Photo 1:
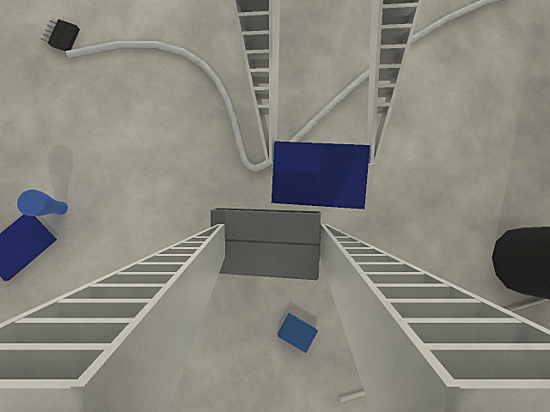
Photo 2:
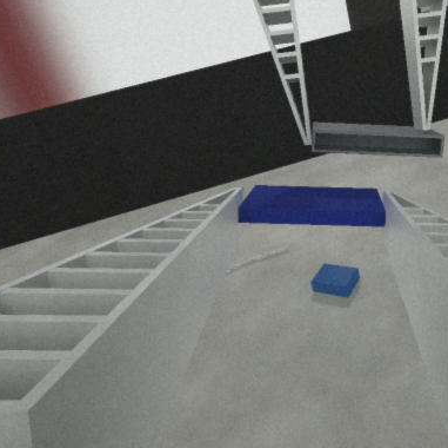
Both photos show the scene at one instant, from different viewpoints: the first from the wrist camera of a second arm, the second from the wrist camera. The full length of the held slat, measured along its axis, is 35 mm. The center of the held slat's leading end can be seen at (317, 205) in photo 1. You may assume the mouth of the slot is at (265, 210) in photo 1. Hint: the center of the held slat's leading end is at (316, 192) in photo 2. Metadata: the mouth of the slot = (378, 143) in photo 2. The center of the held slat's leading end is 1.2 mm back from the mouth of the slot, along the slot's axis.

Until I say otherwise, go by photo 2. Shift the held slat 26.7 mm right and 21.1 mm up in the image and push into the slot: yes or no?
No. Tilt the held slat's back end 2 degrees right, pivoting on its leading end. Then make that move, and slide it straight in.
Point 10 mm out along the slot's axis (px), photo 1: (265, 191)
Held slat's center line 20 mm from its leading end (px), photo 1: (319, 170)
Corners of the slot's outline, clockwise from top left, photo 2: (315, 132), (441, 138), (440, 154), (314, 149)
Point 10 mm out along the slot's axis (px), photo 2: (381, 147)
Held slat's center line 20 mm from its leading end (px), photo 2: (313, 205)
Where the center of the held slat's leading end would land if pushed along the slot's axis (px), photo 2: (316, 192)
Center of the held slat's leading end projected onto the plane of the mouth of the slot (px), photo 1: (317, 207)
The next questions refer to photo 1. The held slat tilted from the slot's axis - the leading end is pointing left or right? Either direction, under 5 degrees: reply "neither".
neither
